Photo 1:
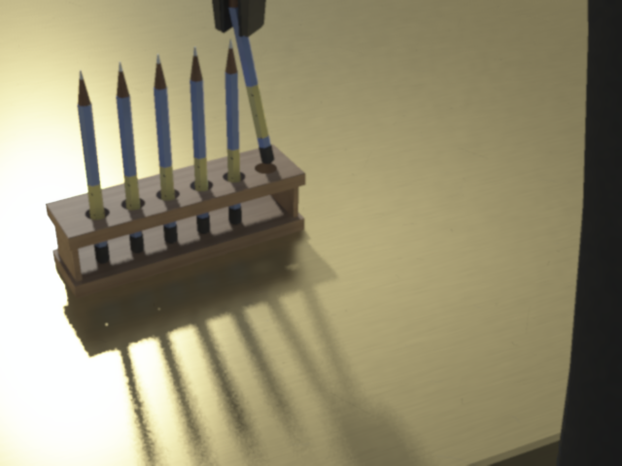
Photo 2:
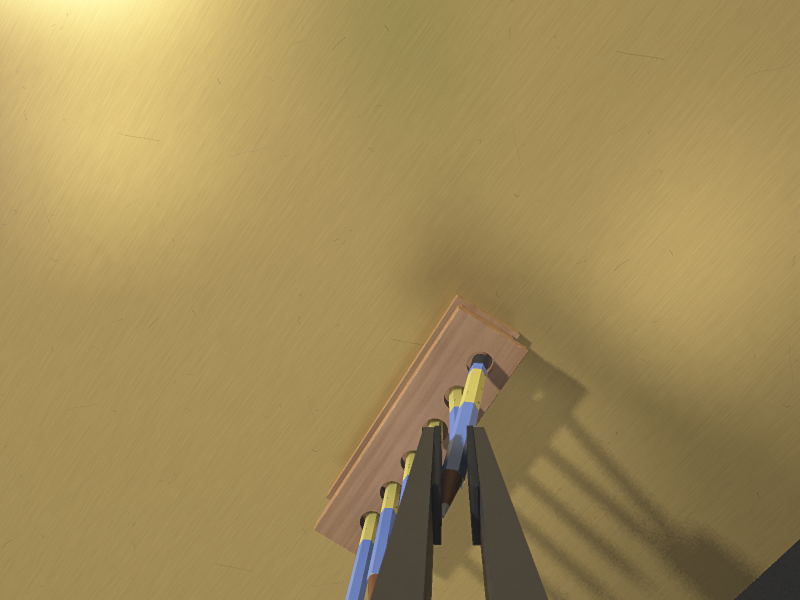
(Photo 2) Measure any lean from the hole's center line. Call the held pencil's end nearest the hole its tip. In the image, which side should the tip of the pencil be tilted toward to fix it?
Left

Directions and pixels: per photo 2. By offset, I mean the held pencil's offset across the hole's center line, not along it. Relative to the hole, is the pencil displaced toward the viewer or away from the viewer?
Toward the viewer

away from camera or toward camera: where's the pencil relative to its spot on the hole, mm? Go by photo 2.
toward camera, 3 mm

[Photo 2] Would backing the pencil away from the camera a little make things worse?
No

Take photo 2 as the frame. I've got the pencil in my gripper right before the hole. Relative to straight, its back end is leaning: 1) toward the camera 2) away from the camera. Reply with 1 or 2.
2
